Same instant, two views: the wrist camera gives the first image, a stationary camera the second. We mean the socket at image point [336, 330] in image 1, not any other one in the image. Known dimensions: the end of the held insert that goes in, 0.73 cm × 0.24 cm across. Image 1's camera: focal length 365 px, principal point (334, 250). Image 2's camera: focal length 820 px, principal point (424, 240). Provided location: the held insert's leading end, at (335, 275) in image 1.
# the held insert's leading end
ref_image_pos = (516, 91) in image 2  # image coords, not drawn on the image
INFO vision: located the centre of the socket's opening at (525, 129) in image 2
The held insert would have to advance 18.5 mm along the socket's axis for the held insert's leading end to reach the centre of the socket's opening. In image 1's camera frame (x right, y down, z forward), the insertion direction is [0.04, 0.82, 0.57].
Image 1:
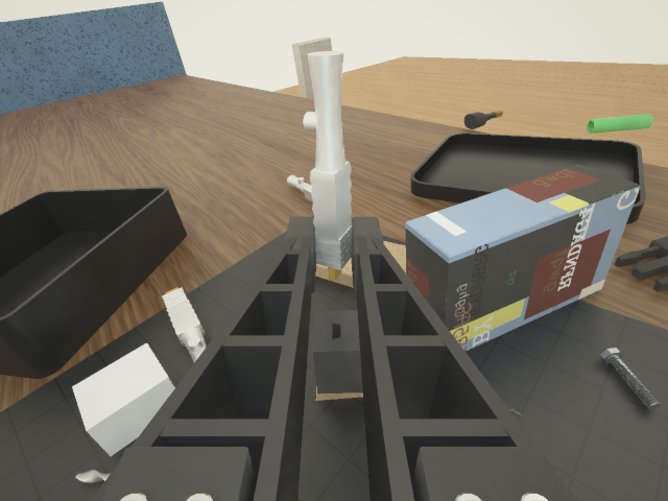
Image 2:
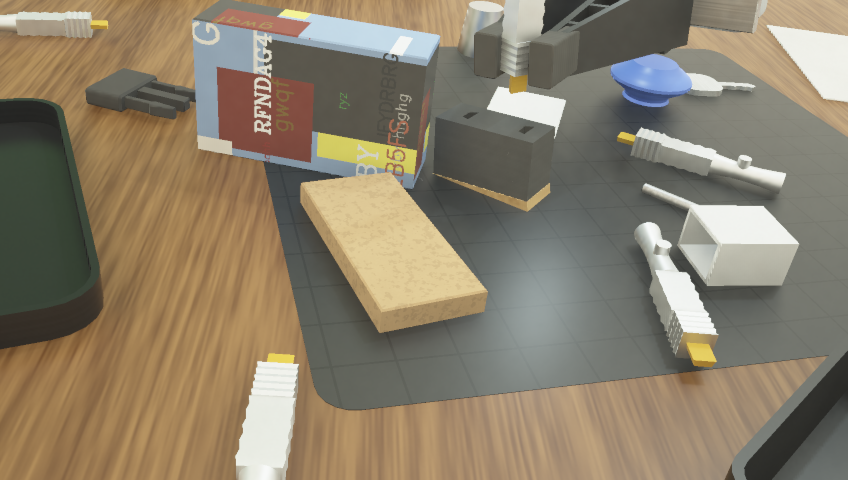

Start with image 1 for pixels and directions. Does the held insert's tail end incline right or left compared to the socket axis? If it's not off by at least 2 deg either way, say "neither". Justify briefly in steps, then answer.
Leading end at (335, 275)
50 mm back along its center line: (329, 145)
If it were straight, that would be at (329, 145)
The difference has a component of 0.0 px left
At about 3.32 px/mm, that's 0.0 / 3.32 = 0.0 mm
Its tail end leans asin(0.0 / 50) = 0° that way
Answer: neither
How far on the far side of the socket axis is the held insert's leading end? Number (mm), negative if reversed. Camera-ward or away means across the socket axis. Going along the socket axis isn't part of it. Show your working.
Image 1: leading end at (335, 275), socket at (336, 330)
Image 2: leading end at (516, 91), socket at (525, 129)
Let g be the gap along the axis, d the offset away from image 1's camera, and s the offset to the right in image 1
s ≈ 0.7 mm
In image 1 it looks 20.2 mm out along the axis: 0.68 g + 0.73 d = 20.2
In image 2 it looks 13.7 mm out along the axis: 0.93 g - 0.34 d + 0.15 s = 13.7
Solving: g = 18.5 mm, d = 10.5 mm
Answer: 10.5
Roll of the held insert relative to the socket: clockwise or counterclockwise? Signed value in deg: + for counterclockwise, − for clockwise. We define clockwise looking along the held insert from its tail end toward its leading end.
-26
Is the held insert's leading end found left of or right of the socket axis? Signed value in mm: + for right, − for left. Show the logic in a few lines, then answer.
Leading end at (335, 275), socket at (336, 330)
Gap along the axis ≈ 18.5 mm
Pushed straight in, it lands at (337, 311)
Its miss has a component of 1.7 px right
Scale that way ≈ 2.53 px/mm
Offset = 1.7 / 2.53 = 0.7 mm
Answer: 0.7
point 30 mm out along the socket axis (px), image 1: (333, 268)
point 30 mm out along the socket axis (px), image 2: (532, 55)
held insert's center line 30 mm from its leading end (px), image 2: (523, 11)
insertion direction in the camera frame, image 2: [-0.03, 0.86, 0.50]
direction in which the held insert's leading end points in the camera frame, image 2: [-0.03, 0.86, 0.50]
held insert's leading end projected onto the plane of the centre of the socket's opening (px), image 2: (512, 137)
